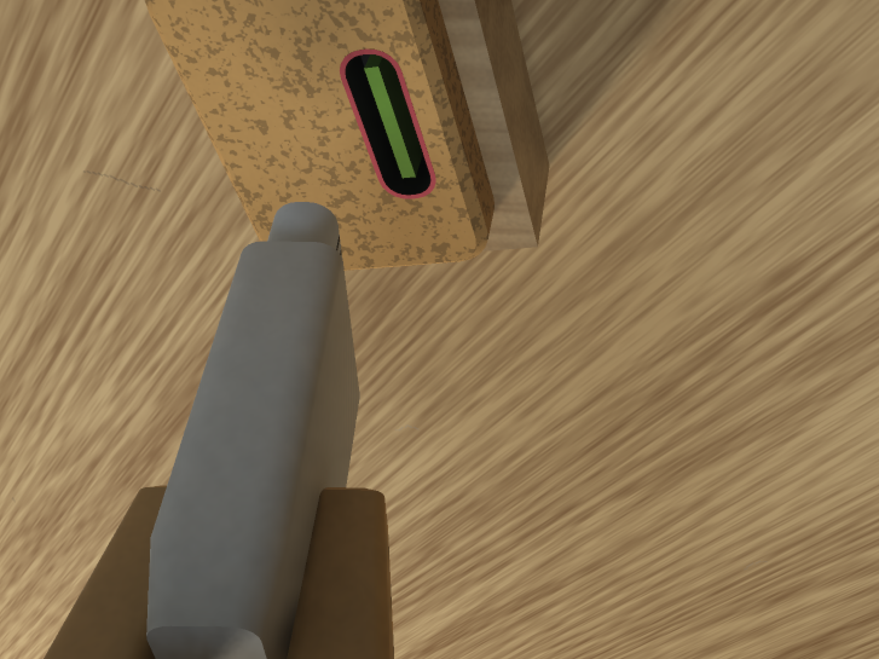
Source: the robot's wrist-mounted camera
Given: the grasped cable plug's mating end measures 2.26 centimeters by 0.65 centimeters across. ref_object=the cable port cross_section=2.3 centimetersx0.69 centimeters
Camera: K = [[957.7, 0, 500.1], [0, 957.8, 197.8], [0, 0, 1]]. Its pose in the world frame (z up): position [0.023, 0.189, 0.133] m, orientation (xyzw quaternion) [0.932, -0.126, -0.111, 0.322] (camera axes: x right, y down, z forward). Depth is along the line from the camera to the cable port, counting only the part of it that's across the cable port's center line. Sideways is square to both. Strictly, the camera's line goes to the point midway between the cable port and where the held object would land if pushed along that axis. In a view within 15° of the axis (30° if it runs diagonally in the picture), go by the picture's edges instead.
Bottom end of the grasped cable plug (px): [315, 280]
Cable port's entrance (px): [389, 128]
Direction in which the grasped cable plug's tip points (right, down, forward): [0.01, -0.63, 0.77]
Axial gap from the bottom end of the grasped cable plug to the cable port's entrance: 31 mm
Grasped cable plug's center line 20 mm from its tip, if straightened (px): [256, 431]
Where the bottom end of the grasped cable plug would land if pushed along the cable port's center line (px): [379, 118]
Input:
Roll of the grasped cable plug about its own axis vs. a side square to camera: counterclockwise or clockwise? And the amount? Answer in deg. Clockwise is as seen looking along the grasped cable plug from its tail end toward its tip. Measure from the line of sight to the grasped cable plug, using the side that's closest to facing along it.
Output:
15° counterclockwise
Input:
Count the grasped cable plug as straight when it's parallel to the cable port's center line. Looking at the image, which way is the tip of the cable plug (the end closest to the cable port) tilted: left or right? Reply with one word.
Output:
left
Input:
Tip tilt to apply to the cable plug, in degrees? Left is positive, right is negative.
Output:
-6°
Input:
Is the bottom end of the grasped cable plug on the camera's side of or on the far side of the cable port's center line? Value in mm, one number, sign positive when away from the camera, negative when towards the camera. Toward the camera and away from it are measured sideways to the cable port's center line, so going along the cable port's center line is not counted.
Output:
-1
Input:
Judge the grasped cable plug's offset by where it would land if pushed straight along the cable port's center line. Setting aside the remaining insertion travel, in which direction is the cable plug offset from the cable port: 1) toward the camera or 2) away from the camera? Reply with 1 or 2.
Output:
1
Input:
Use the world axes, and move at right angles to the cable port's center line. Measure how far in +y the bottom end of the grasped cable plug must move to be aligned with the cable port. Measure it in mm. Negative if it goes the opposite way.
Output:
-2
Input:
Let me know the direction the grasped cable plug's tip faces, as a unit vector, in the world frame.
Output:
[-0.11, 0.04, -0.99]
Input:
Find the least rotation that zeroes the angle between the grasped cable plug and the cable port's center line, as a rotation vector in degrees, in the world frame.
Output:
[-2, -6, 0]
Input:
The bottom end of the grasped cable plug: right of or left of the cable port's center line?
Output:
Left
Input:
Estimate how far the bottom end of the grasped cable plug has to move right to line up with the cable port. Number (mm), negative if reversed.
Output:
2
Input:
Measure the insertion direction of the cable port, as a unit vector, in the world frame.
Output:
[0.00, 0.00, -1.00]
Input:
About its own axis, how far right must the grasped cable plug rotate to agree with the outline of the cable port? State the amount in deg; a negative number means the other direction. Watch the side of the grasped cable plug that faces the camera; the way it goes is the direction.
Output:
-13
